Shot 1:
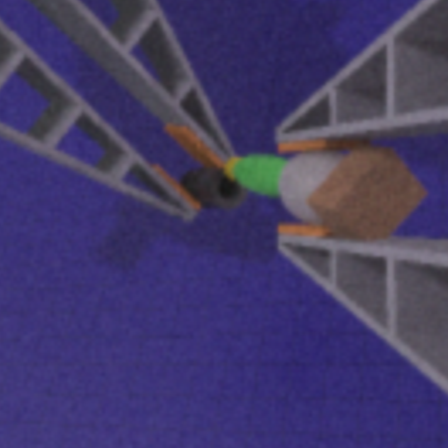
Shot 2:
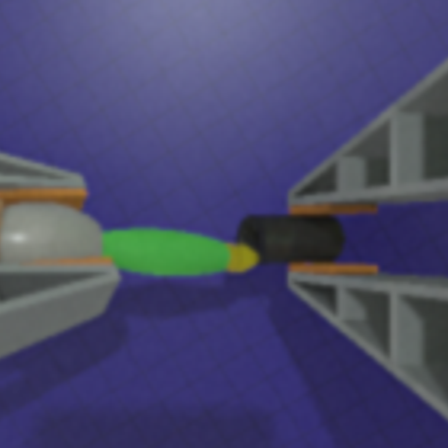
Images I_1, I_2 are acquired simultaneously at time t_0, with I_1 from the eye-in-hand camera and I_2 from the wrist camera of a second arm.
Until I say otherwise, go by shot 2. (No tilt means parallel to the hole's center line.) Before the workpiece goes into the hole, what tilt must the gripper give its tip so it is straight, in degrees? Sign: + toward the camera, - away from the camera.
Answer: -4°

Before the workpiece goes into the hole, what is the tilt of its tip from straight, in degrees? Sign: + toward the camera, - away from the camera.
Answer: +4°

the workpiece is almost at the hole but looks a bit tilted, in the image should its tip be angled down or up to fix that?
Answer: its tip should be angled up.

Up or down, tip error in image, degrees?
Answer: Down 5°

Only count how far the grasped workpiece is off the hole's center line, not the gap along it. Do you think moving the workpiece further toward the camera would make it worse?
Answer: Yes

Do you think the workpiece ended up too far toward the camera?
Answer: Yes

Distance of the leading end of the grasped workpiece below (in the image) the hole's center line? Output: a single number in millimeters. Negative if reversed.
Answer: 4.3

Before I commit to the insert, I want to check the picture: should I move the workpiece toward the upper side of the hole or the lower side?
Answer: Move it toward the upper side in the picture.

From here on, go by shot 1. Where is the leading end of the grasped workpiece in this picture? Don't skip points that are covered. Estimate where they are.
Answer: (231, 167)

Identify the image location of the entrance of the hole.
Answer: (229, 187)

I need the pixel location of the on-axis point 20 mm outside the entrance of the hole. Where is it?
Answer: (262, 187)

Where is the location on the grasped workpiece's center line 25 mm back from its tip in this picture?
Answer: (273, 176)

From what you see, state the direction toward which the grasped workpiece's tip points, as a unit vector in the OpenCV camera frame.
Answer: [-0.27, -0.12, 0.95]

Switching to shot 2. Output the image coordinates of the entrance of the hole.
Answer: (250, 240)

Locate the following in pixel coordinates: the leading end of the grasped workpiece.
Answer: (253, 259)

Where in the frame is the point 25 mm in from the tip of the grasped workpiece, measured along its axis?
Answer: (151, 251)

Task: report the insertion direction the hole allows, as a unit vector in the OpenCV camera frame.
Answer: [0.87, -0.02, 0.49]

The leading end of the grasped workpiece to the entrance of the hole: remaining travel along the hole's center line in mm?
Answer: 1.8 mm

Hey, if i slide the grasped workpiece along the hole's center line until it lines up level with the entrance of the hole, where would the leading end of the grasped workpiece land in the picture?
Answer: (260, 258)

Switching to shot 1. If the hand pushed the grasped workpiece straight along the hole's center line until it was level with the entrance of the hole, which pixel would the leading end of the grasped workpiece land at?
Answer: (228, 167)

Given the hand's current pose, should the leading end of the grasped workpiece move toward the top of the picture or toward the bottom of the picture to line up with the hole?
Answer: down

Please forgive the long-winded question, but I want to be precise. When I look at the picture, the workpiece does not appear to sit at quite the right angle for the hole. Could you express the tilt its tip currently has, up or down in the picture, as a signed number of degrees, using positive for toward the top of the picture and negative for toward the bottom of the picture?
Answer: +7°

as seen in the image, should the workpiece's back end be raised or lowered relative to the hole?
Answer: it should be raised.
